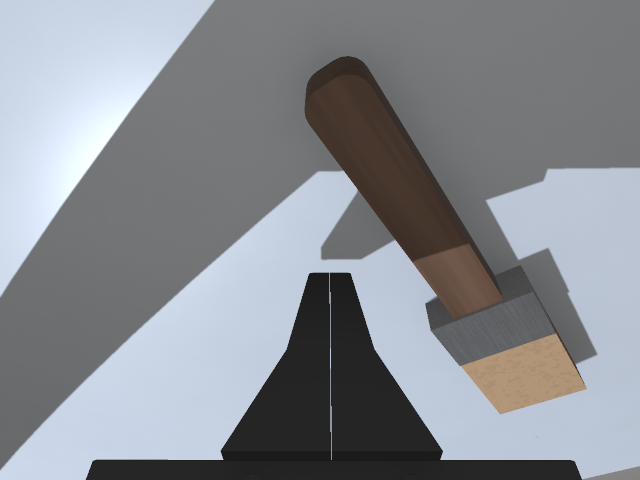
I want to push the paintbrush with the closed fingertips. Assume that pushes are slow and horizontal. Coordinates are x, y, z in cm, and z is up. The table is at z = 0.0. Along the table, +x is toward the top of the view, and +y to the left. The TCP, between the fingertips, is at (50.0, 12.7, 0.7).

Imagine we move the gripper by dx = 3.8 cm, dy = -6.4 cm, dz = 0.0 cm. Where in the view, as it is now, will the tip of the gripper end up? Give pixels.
(552, 186)

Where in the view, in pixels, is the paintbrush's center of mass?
(474, 297)

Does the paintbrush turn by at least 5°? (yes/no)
yes
